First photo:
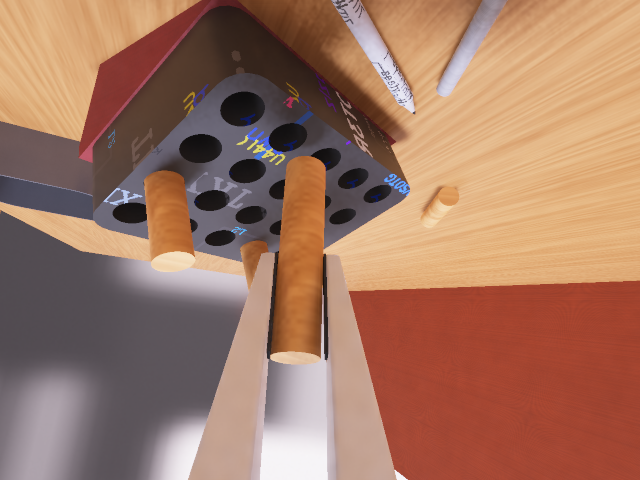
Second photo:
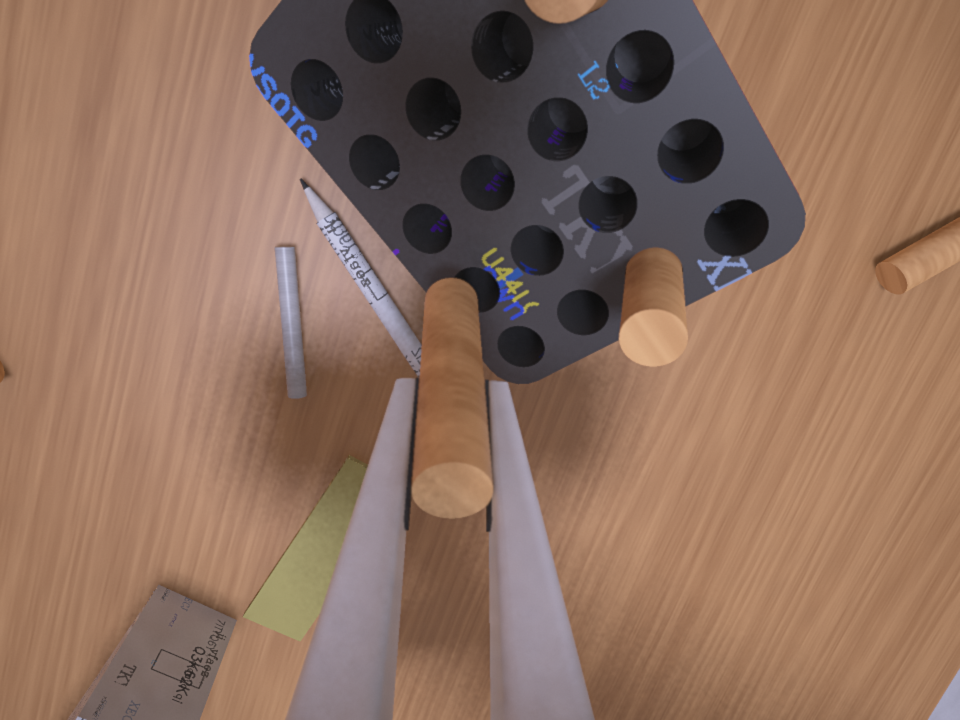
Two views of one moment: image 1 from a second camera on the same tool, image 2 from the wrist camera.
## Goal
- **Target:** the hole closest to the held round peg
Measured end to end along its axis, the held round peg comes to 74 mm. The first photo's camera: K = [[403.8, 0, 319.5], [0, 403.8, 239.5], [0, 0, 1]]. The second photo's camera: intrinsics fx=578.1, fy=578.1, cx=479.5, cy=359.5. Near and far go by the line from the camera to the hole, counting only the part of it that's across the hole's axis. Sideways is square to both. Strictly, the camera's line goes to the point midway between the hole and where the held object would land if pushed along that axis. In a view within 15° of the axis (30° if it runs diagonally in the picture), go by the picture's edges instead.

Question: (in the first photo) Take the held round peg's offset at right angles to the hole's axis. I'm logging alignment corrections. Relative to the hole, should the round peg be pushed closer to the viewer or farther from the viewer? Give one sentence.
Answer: It should be pushed closer to the viewer.

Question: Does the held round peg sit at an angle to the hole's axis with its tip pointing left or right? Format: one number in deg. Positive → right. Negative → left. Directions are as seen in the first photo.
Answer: +16

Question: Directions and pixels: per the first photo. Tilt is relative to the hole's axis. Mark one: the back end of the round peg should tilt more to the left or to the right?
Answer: right

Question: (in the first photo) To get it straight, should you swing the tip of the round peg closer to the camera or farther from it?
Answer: closer

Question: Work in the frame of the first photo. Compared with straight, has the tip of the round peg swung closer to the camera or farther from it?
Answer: farther
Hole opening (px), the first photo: (288, 138)
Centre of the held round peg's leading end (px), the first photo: (306, 169)
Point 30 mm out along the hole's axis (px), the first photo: (306, 197)
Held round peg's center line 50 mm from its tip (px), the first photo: (299, 286)
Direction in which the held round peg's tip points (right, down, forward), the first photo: [0.03, -0.86, 0.50]
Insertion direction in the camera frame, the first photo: [-0.26, -0.85, 0.46]
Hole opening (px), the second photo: (475, 290)
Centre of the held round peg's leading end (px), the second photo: (451, 301)
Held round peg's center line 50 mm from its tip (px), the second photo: (452, 411)
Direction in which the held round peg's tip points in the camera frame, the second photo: [-0.04, -0.57, 0.82]
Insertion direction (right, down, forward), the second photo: [0.25, -0.53, 0.81]
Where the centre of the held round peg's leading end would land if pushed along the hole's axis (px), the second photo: (464, 280)
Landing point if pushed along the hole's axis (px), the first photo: (297, 141)
